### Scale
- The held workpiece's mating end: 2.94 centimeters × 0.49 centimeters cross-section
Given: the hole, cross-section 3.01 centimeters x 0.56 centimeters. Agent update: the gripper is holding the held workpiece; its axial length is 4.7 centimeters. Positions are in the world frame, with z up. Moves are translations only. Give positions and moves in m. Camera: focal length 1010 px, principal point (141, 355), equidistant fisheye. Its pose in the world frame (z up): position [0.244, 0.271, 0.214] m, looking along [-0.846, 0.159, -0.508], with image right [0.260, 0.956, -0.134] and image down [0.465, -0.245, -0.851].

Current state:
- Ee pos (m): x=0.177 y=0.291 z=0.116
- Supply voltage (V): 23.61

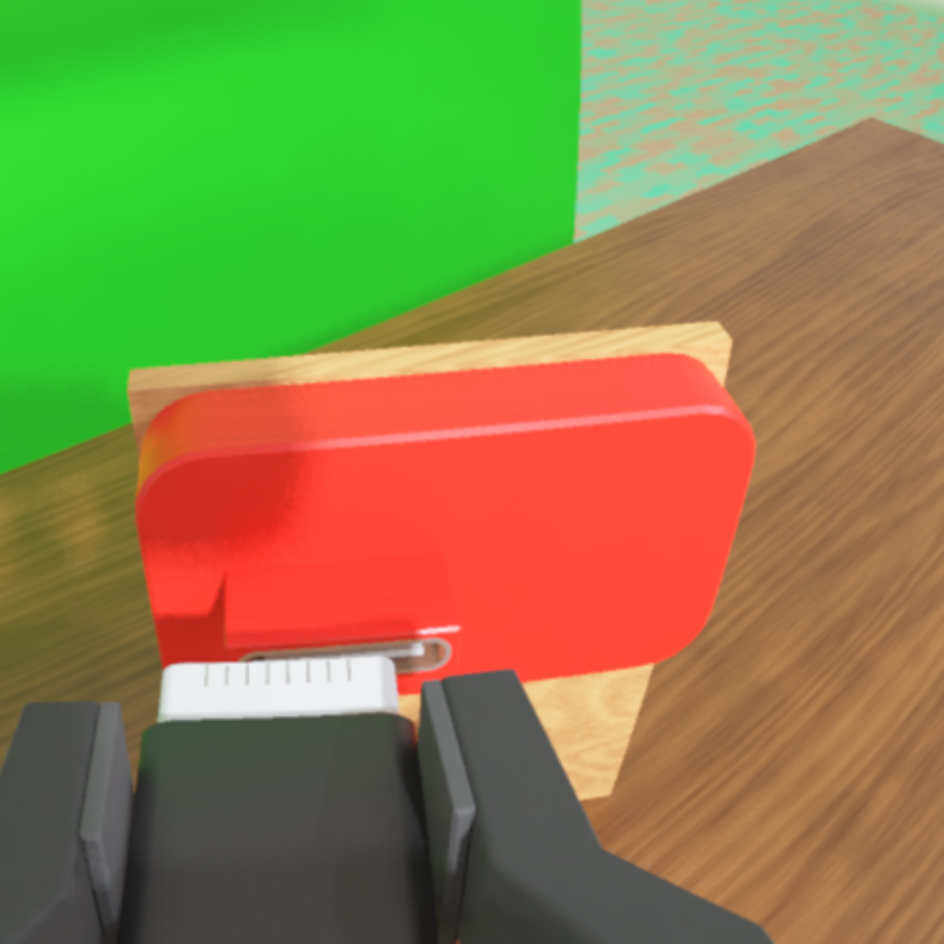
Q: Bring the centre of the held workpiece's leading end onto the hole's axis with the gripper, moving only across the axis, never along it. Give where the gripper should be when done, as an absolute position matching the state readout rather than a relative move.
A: x=0.180 y=0.300 z=0.101
